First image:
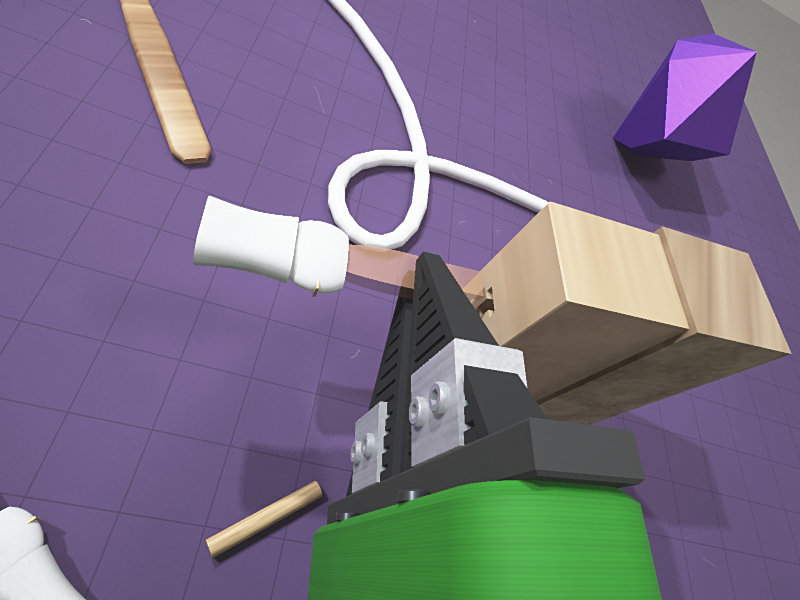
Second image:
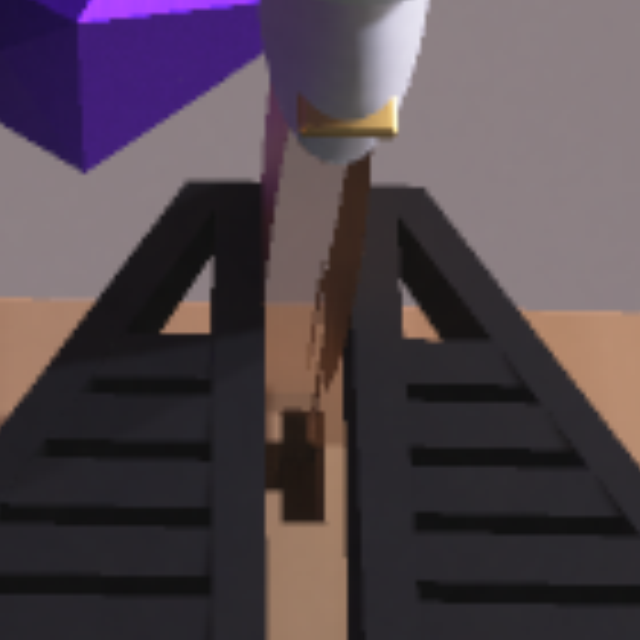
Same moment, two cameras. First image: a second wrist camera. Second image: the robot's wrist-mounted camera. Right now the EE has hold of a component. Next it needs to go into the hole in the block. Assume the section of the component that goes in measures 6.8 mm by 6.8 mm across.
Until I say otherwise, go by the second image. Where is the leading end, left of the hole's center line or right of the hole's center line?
right
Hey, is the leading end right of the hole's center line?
yes
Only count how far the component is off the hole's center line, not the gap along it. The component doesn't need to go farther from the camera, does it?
No, it doesn't.
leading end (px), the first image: (475, 290)
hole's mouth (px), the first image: (485, 306)
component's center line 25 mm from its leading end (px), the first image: (377, 268)
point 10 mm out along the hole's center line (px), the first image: (448, 298)
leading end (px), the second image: (285, 393)
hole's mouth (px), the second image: (261, 465)
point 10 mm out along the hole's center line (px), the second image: (271, 380)
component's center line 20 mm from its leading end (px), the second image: (311, 197)
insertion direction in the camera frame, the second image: [-0.03, 0.49, 0.87]
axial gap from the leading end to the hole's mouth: 3.2 mm
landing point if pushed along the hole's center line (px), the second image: (282, 419)
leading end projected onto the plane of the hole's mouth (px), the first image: (487, 293)
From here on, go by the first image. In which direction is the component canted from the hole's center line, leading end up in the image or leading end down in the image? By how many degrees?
0 degrees
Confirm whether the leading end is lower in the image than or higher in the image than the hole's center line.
higher
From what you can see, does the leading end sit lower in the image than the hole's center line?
no
